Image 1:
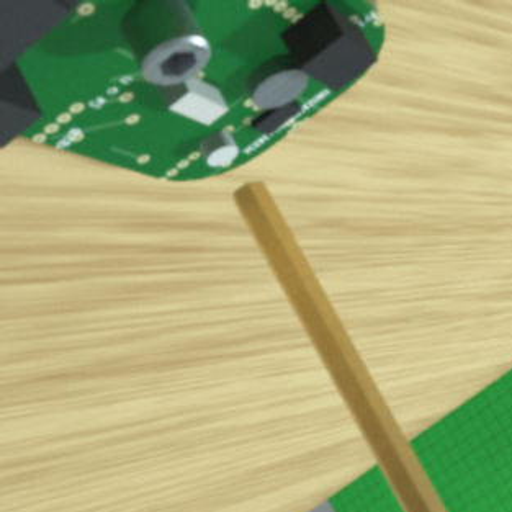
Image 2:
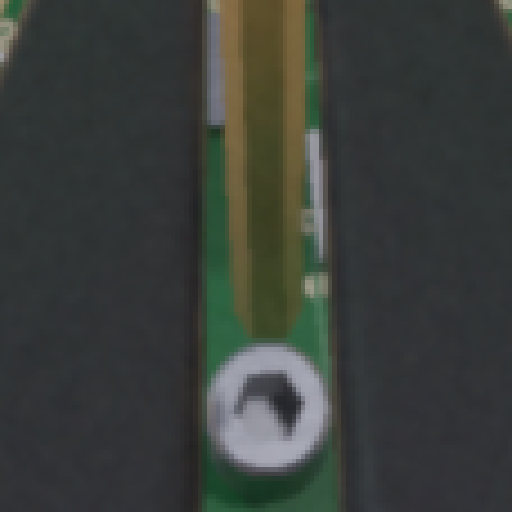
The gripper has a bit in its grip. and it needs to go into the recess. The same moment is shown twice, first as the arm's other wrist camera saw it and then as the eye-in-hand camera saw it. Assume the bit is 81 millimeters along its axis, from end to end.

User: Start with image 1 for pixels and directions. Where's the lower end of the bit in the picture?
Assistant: (247, 189)
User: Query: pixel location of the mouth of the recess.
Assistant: (178, 64)
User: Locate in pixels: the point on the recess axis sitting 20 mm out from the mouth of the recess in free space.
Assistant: (265, 224)
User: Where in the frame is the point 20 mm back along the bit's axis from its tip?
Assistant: (339, 356)
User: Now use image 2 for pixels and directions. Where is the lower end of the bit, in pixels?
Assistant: (268, 309)
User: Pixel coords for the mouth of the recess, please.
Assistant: (268, 406)
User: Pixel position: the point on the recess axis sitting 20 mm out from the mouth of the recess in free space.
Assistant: (266, 292)
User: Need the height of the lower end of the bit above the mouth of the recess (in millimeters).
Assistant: 16
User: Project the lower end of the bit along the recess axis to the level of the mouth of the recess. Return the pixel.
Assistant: (269, 397)
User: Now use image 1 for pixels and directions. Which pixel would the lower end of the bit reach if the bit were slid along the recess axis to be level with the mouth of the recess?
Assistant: (180, 66)
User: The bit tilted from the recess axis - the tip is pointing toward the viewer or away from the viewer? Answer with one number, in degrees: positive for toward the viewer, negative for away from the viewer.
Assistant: 0.9
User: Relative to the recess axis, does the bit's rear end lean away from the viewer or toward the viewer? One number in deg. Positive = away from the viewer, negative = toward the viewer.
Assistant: 0.9
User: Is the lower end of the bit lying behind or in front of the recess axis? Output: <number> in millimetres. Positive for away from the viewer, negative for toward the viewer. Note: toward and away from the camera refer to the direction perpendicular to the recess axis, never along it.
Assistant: 0
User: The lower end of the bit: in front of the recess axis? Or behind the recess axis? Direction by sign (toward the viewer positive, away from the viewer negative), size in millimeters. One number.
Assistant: 0
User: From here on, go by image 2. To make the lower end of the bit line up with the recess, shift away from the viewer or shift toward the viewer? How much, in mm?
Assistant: 1 mm toward
